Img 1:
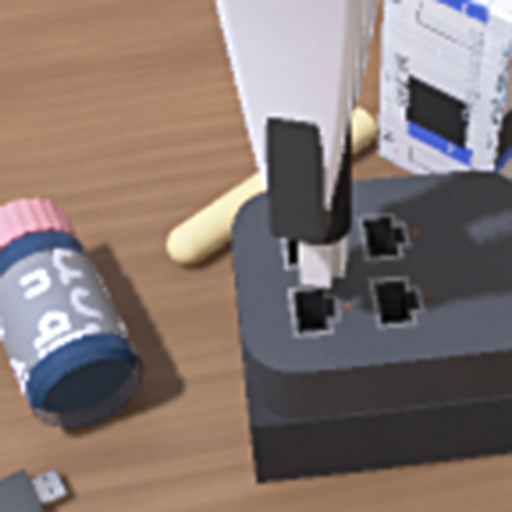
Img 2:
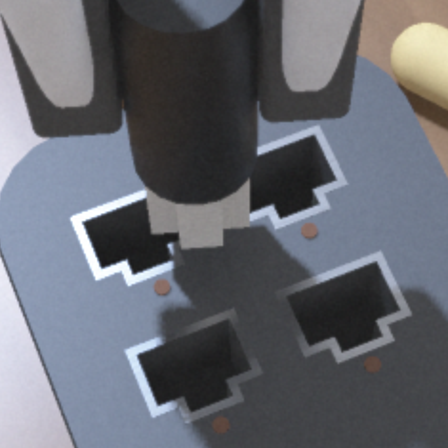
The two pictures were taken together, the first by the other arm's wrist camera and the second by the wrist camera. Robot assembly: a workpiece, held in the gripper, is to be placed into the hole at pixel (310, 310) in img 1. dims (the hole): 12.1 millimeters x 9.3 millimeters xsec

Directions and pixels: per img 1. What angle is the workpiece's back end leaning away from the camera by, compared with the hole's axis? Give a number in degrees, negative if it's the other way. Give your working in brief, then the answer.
If it were straight, the workpiece would be seen about 38° from end-on
It's seen about 38° from end-on
Its back end leans 38 - 38 = 0°
Answer: 0

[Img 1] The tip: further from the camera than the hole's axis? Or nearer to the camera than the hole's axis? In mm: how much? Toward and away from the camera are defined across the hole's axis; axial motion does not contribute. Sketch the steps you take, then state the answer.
Img 1: tip at (320, 265), hole at (310, 310)
Img 2: tip at (199, 206), hole at (136, 228)
Let g be the gap along the axis, d the offset away from img 1's camera, and s the offset to the right in img 1
s ≈ 2.4 mm
In img 1 it looks 10.0 mm out along the axis: 0.59 g + 0.81 d - 0.01 s = 10.0
In img 2 it looks 7.8 mm across the axis (right is positive): 0.99 d + 0.12 s = 7.8
Solving: g = 6.6 mm, d = 7.6 mm
Answer: 7.6 mm further

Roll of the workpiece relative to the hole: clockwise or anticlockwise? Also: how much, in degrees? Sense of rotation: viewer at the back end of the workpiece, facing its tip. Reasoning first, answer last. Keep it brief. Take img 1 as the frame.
Across its tip, its midline runs from (301, 263) to (339, 268)
Matched to the hole, that would run from (300, 268) to (339, 263)
So it's rolled about 18° clockwise
Answer: 18° clockwise
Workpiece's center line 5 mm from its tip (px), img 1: (319, 252)
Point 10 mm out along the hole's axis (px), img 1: (309, 283)
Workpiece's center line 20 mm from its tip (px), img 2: (192, 124)
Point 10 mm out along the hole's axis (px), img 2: (130, 193)
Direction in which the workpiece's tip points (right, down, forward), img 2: [0.01, 0.38, 0.93]
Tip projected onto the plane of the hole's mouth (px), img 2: (201, 229)
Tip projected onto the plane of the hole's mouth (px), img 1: (320, 284)

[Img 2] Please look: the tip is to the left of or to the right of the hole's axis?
Right

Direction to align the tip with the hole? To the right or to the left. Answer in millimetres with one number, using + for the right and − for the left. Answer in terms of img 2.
-7.8
